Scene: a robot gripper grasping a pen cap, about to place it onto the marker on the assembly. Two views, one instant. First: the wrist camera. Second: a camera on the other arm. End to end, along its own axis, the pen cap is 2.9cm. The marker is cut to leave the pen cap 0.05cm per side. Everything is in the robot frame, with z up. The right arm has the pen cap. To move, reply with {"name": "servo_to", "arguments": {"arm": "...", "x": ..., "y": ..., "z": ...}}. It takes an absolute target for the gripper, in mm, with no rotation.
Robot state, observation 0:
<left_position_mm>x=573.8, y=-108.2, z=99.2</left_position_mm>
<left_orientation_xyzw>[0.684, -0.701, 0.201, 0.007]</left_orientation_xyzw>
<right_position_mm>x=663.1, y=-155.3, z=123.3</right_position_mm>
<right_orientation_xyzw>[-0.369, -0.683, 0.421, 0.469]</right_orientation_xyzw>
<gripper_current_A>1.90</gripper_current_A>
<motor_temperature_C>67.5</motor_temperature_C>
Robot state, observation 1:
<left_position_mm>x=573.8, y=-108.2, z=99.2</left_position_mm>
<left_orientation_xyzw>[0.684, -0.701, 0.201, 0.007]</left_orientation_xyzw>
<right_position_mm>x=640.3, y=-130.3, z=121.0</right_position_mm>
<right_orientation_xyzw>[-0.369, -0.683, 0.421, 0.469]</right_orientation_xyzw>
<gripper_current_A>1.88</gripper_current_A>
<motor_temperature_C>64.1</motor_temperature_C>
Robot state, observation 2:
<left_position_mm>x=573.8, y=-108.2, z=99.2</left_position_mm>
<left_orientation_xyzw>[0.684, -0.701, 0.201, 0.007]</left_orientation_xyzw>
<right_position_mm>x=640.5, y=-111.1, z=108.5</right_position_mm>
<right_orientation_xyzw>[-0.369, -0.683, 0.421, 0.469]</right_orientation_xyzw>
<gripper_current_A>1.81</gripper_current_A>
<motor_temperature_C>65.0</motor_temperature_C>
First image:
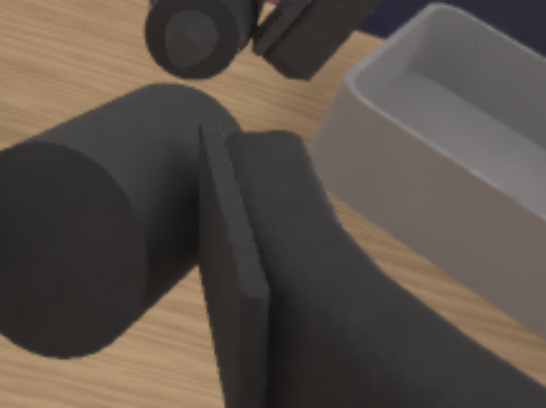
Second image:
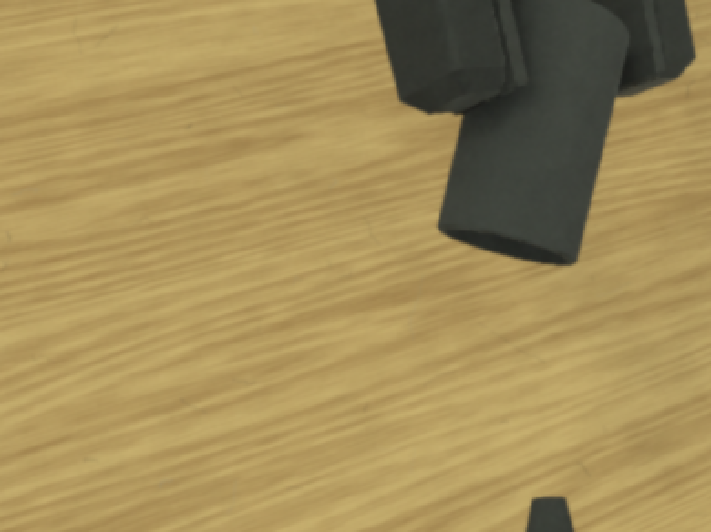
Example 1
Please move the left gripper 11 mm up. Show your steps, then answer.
Now at x=573.8, y=-108.2, z=99.2
Move by x=0.0, y=0.0, z=11.0
x: 573.8 + 0.0 = 573.8
y: -108.2 + 0.0 = -108.2
z: 99.2 + 11.0 = 110.2
So: {"name": "servo_to", "arguments": {"arm": "left", "x": 573.8, "y": -108.2, "z": 110.2}}
